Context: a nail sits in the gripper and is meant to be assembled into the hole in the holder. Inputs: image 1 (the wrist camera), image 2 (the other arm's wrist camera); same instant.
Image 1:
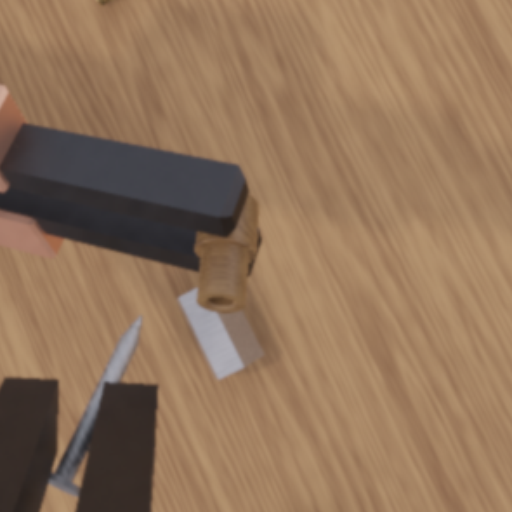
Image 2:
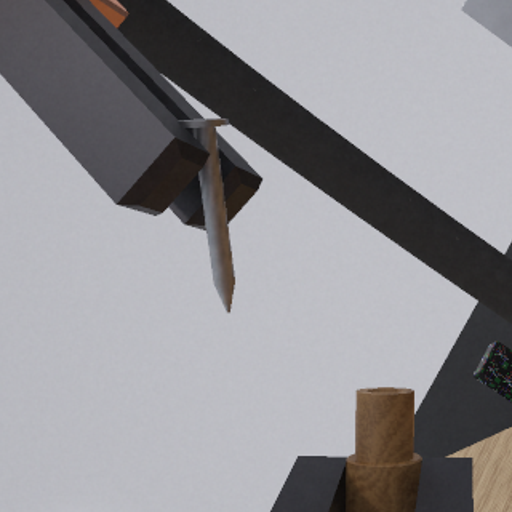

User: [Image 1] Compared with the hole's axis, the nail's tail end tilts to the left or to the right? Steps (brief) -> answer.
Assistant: Tip at (141, 315)
30 mm back along its center line: (63, 478)
If it were straight, that would be at (115, 493)
The difference has a component of 54.5 px to the left
At about 6.25 px/mm, that's 54.5 / 6.25 = 8.7 mm
Its tail end leans asin(8.7 / 30) = 17° that way, so its tip points to the right
Final answer: Left
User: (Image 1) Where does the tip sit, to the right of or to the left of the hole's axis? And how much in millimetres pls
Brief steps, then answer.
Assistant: Tip at (141, 315), hole at (220, 303)
Gap along the axis ≈ 13.7 mm
Pushed straight in, it lands at (151, 247)
Its miss has a component of 74.9 px to the left
Scale that way ≈ 5.05 px/mm
Offset = 74.9 / 5.05 = 14.8 mm
Final answer: Left, 14.8 mm
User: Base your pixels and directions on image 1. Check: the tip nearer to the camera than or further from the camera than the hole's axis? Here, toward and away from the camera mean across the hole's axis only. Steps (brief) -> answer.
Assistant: Image 1: tip at (141, 315), hole at (220, 303)
Image 2: tip at (228, 312), hole at (385, 390)
Let g be the gap along the axis, d the offset away from image 1's camera, and s the offset to the right in image 1
s ≈ -14.8 mm
In image 1 it looks 3.6 mm out along the axis: 0.92 g + 0.39 d + 0.02 s = 3.6
In image 2 it looks -26.0 mm across the axis (right is positive): 0.94 d + 0.35 s = -26.0
Solving: g = 13.6 mm, d = -22.1 mm
Final answer: Nearer
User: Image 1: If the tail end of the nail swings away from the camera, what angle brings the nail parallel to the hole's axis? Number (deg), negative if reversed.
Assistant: -1
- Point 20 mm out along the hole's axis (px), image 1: (211, 398)
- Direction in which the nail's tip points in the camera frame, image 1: [0.40, -0.78, 0.48]
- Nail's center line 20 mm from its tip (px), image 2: (212, 192)
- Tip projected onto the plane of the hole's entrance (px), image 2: (226, 395)
